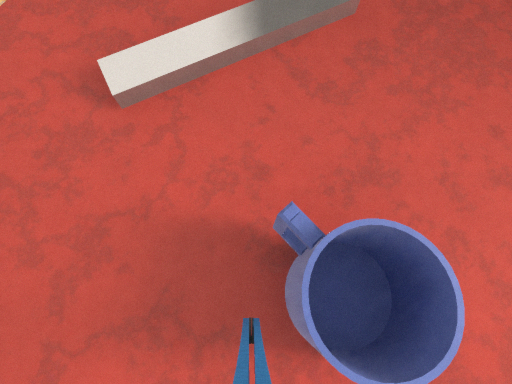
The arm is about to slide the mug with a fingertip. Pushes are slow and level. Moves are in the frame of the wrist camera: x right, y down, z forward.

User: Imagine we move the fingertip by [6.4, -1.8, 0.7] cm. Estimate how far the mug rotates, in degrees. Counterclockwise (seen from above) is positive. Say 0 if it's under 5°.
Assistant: 0
